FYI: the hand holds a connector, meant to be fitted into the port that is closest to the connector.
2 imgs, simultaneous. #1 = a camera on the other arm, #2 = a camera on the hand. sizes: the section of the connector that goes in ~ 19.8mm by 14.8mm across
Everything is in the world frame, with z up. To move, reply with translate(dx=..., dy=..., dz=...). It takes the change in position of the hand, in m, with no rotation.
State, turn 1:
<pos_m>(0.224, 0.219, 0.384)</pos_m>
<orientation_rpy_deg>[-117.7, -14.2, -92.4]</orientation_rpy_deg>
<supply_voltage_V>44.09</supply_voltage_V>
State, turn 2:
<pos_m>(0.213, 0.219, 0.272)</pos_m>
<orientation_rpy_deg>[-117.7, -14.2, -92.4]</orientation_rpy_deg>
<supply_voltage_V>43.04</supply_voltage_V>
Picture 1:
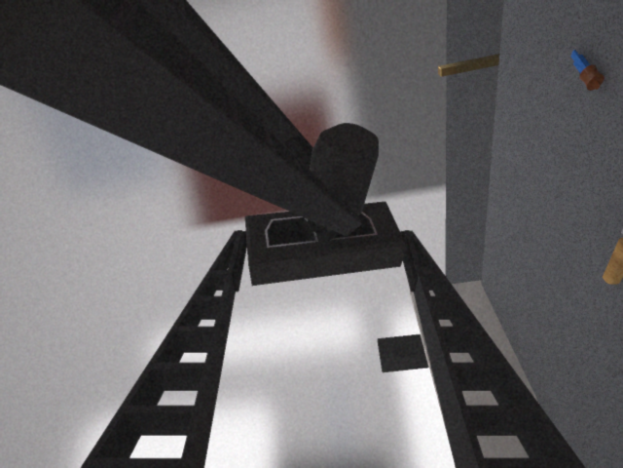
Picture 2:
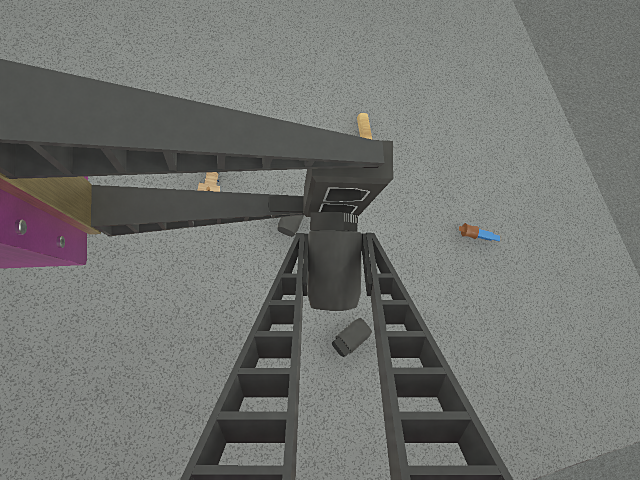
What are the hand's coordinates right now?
(0.213, 0.219, 0.272)
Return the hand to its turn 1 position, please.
translate(dx=0.011, dy=0.000, dz=0.112)
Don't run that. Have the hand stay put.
translate(dx=0.000, dy=0.000, dz=0.000)
